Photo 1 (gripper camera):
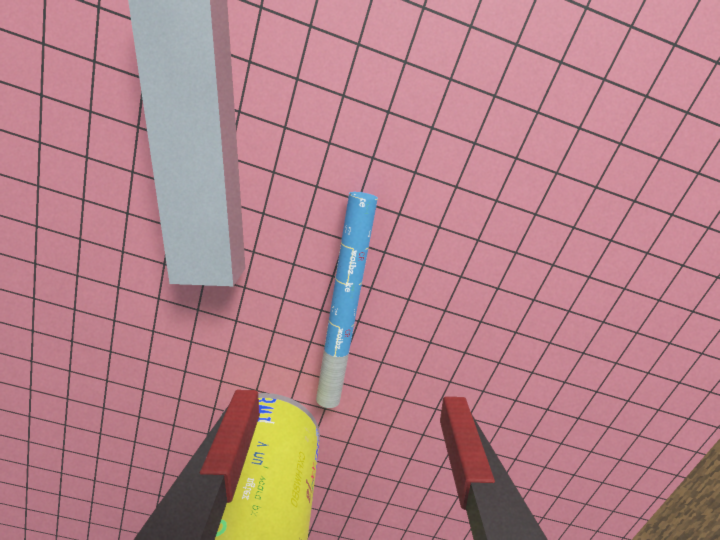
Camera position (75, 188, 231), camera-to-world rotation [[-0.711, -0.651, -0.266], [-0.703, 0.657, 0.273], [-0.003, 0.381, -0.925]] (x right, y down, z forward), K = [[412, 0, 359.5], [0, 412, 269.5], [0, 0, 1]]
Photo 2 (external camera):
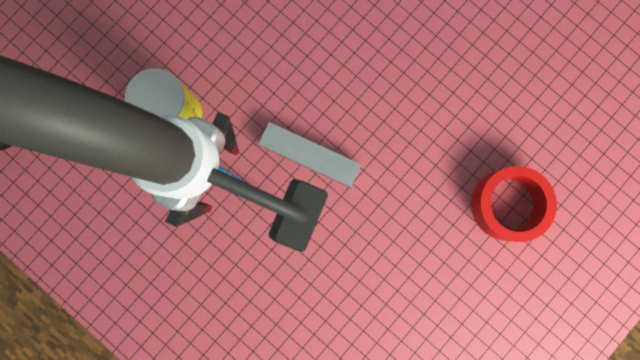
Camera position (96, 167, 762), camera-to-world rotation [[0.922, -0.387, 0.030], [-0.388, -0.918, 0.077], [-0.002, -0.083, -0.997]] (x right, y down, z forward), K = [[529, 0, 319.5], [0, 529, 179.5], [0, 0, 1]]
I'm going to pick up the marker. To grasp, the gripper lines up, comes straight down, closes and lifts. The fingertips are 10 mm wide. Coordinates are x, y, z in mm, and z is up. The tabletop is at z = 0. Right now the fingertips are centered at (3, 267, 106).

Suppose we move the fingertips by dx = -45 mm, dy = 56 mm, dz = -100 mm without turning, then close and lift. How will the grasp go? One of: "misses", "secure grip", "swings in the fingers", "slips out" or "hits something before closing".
secure grip

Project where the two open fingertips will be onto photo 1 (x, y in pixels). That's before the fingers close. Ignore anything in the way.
(292, 387) and (395, 390)

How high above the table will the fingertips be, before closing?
6 mm

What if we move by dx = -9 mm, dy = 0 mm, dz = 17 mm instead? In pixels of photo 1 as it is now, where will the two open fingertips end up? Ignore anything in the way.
(267, 451) and (466, 457)

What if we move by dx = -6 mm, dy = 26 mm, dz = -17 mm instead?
(242, 417) and (399, 422)

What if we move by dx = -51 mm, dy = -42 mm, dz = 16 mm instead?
(440, 447) and (636, 453)

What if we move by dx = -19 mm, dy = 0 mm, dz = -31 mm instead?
(306, 381) and (456, 386)
